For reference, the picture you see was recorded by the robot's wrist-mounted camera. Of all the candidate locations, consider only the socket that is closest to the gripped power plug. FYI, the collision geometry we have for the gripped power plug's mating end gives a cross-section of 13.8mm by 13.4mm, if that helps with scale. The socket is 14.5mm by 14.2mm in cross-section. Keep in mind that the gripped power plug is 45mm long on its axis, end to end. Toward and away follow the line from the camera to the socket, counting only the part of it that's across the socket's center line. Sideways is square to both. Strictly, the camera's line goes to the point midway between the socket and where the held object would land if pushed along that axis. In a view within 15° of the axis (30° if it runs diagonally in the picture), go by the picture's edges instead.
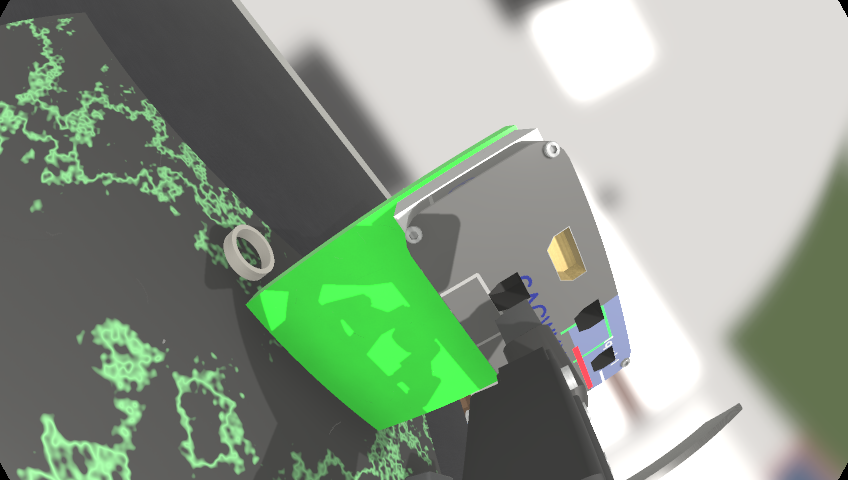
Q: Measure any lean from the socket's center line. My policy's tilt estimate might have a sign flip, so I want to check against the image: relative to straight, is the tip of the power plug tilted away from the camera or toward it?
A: The tip is tilted toward the camera.

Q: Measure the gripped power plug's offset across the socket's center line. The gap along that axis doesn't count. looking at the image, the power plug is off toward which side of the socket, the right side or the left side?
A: the left side

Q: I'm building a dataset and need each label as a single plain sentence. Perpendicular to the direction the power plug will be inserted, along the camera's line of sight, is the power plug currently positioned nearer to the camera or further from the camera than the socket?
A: It is positioned further from the camera.

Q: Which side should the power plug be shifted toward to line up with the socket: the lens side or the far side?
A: the lens side
